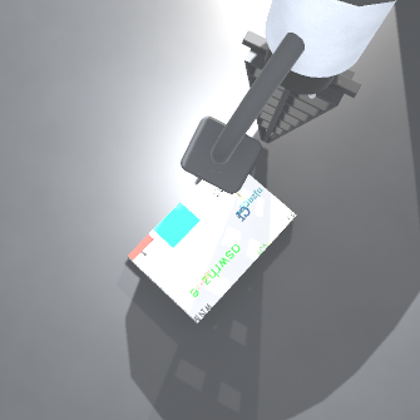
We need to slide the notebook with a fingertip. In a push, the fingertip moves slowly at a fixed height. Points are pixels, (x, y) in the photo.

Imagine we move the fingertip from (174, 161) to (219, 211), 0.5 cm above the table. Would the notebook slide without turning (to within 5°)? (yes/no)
no
